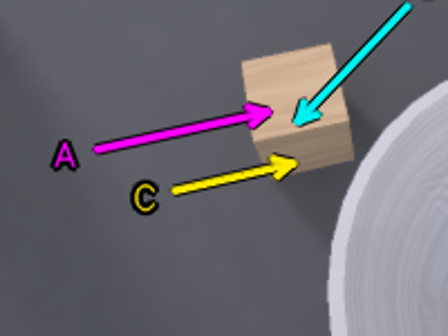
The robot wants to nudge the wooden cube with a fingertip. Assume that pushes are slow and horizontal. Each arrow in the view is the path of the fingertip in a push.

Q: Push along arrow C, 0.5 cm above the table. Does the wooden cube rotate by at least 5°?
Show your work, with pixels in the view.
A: The push goes from (175, 190) to (292, 163).
In the view, it goes mostly right.
The center of mass is at (299, 112). Projected to the push's height, it's at (303, 125).
The push's line passes below the center of mass.
Pushing right, below the center of mass, turns it counterclockwise.
Answer: Yes.
